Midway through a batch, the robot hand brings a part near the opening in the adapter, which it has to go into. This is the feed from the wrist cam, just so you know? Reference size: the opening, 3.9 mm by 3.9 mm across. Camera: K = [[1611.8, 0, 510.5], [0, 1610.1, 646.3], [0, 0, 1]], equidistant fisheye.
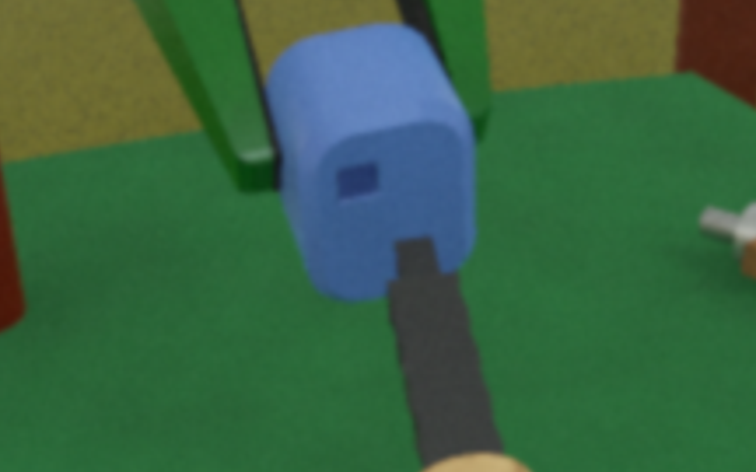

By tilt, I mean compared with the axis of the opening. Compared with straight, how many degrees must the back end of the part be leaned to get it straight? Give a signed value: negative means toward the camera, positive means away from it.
+3.3°
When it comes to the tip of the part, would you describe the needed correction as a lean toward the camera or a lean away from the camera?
Toward
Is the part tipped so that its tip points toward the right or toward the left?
Its tip points toward the right.
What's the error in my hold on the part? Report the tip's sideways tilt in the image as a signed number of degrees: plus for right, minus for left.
7.0°
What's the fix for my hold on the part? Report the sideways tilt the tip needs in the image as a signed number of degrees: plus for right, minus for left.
-7.0°
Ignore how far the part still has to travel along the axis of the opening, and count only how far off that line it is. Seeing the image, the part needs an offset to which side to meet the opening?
The left
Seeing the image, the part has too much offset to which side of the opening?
The right
